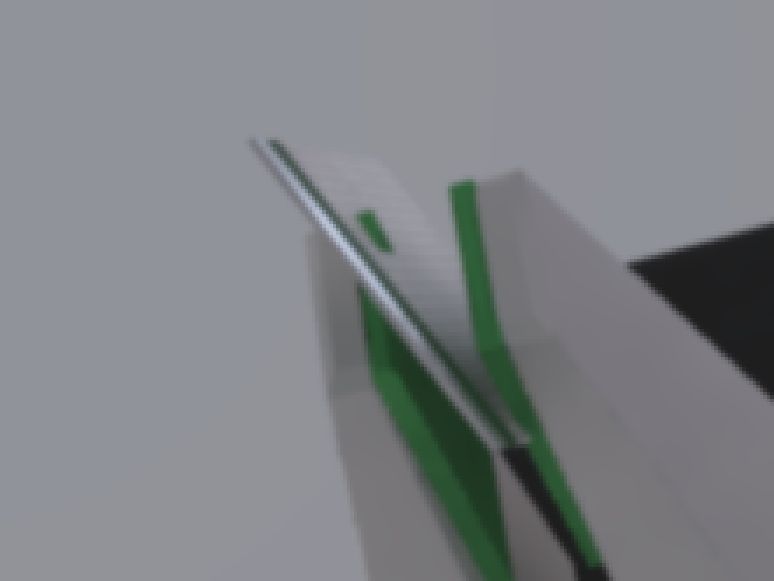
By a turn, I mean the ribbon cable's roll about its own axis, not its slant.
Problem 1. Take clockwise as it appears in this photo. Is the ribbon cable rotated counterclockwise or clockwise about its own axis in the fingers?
counterclockwise
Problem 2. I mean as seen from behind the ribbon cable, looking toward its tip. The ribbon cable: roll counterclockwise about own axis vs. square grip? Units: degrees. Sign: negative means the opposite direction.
-22
